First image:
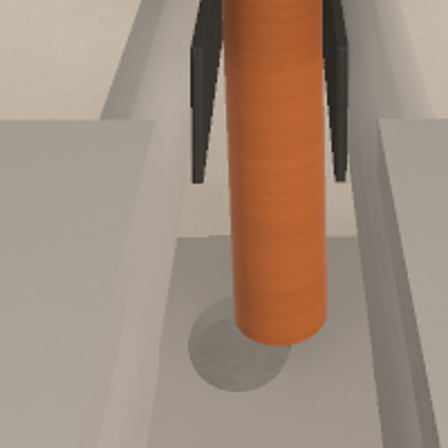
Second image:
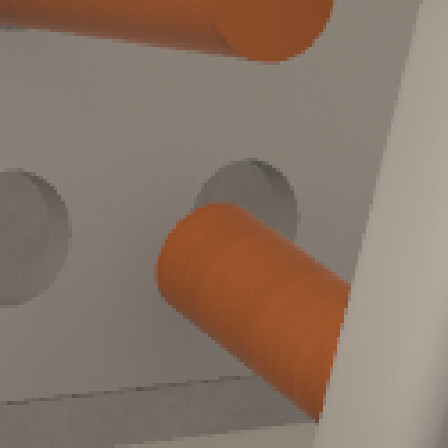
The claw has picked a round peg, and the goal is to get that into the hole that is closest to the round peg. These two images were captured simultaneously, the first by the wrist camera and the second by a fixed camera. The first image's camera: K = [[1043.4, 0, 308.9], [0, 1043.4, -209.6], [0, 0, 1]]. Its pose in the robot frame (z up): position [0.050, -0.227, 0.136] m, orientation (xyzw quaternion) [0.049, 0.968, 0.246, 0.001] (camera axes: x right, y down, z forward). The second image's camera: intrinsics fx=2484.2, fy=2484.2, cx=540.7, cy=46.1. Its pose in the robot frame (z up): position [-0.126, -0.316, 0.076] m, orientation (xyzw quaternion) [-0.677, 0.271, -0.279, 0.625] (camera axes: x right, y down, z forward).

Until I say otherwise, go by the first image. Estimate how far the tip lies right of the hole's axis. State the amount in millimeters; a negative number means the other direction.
6.6

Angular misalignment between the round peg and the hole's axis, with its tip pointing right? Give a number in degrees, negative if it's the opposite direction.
1

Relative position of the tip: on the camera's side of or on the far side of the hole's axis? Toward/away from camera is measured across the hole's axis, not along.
far side

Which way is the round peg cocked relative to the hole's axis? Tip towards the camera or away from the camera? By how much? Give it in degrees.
16° towards

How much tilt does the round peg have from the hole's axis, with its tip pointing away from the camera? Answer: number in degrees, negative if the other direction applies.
-16
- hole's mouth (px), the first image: [239, 341]
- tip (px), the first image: [280, 311]
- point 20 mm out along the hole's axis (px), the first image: [237, 258]
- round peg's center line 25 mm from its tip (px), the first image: [276, 173]
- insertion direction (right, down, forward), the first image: [-0.02, 0.88, 0.48]
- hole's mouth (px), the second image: [244, 223]
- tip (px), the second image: [208, 258]
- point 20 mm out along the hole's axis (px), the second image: [334, 245]
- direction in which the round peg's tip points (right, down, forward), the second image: [-0.62, -0.34, 0.71]
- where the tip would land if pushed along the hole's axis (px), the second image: [199, 255]
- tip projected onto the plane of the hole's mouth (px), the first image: [280, 320]

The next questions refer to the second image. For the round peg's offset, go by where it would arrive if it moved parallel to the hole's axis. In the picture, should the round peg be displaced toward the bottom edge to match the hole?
No

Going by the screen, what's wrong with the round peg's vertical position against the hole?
It's low
